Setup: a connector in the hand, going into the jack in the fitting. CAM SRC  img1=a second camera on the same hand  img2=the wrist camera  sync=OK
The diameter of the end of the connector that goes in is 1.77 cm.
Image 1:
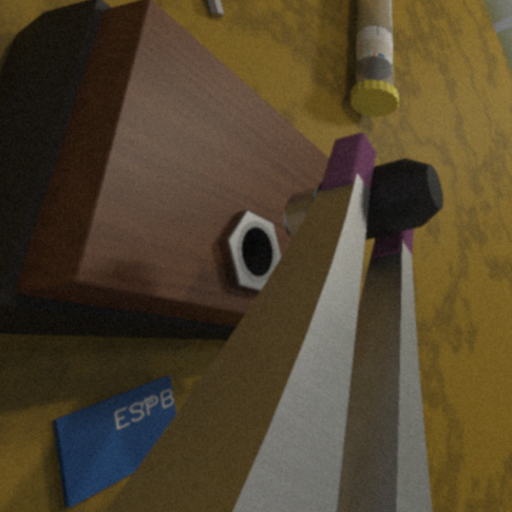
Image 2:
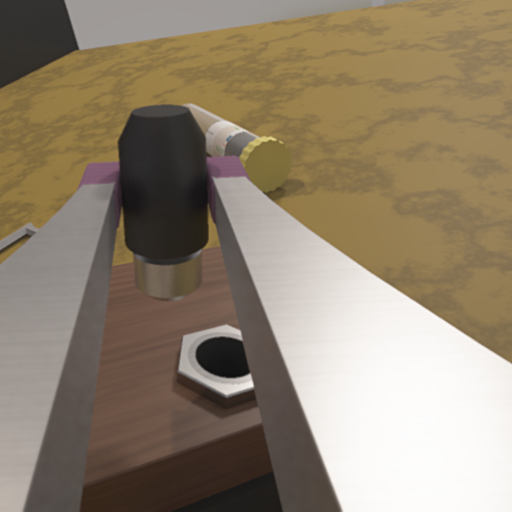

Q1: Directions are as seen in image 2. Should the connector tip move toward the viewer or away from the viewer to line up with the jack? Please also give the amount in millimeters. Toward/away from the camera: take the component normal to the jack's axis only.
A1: Away, 8.3 mm
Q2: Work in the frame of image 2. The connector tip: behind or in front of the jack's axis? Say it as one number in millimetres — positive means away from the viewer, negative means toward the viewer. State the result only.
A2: -8.3
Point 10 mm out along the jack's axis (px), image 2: (228, 325)
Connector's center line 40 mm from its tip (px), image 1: (413, 192)
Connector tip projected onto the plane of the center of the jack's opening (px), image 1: (222, 236)
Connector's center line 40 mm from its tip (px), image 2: (161, 139)
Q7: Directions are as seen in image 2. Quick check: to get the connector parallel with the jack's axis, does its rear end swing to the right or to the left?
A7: Right
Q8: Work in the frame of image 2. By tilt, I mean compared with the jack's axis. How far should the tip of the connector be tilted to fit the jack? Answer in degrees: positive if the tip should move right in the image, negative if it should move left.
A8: -4°
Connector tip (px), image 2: (169, 287)
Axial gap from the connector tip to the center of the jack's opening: 25.4 mm
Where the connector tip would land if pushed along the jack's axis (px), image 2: (167, 371)
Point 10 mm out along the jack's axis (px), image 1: (283, 246)
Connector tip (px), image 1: (295, 222)
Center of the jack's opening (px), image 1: (258, 251)
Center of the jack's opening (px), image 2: (226, 356)
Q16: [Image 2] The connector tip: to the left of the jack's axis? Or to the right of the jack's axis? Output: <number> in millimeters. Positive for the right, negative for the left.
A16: -16.3
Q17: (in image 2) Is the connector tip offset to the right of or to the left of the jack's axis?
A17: Left
